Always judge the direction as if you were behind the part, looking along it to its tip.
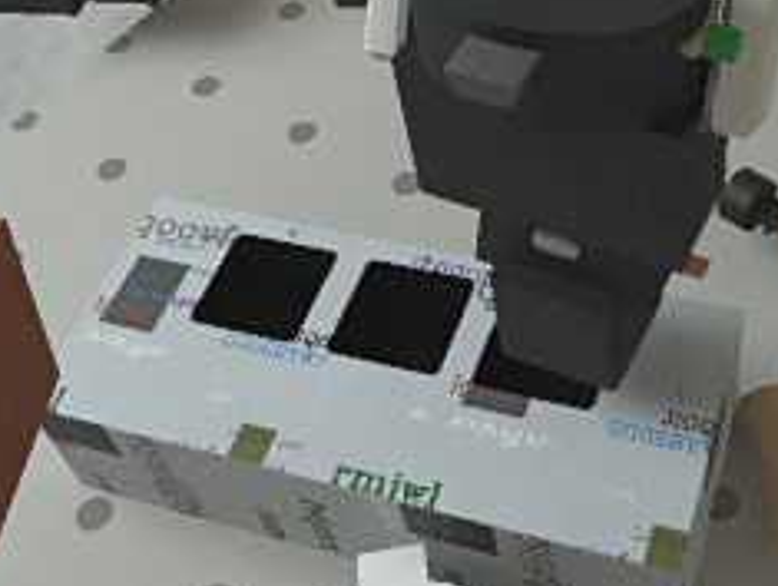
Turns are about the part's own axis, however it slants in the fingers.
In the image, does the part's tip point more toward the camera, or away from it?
Away
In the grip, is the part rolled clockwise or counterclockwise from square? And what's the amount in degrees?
3° clockwise
